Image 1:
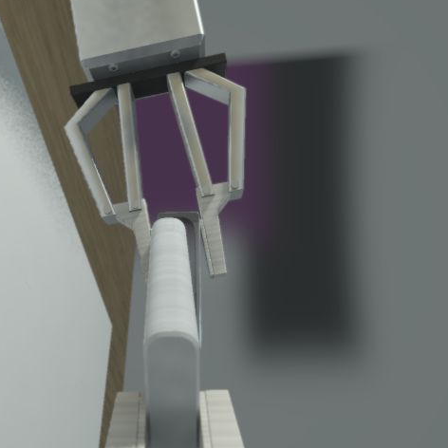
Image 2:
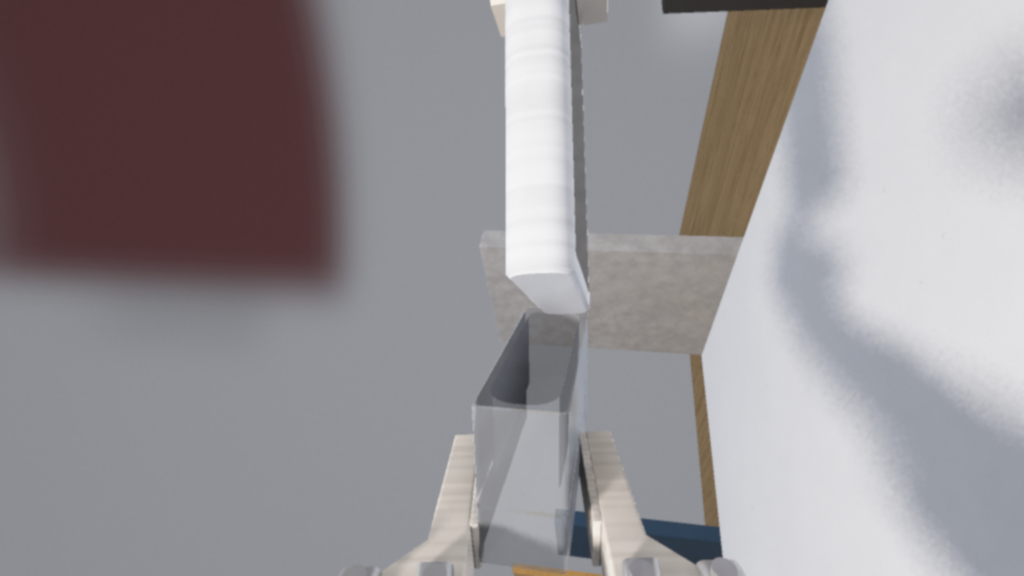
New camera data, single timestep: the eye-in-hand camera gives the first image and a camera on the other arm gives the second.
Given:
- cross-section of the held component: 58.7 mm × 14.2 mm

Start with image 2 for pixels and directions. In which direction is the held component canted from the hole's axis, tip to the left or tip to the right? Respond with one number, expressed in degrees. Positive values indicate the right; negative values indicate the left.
1
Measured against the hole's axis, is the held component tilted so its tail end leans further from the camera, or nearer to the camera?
further
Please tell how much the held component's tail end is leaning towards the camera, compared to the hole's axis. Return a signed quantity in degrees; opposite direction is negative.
-27
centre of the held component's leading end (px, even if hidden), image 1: (169, 281)
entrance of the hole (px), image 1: (178, 280)
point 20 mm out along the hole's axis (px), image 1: (176, 280)
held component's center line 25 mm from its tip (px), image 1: (170, 309)
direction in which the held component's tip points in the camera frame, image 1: [0.01, -0.38, 0.92]
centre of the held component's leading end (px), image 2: (555, 298)
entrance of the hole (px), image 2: (542, 347)
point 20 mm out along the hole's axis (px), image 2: (541, 270)
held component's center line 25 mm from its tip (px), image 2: (553, 201)
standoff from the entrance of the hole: 13.1 mm
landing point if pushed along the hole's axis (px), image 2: (555, 347)
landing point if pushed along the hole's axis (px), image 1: (171, 281)
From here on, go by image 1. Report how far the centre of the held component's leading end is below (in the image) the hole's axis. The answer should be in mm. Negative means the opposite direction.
0.4
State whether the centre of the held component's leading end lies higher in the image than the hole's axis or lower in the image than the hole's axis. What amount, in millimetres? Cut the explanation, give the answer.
0.4 mm lower
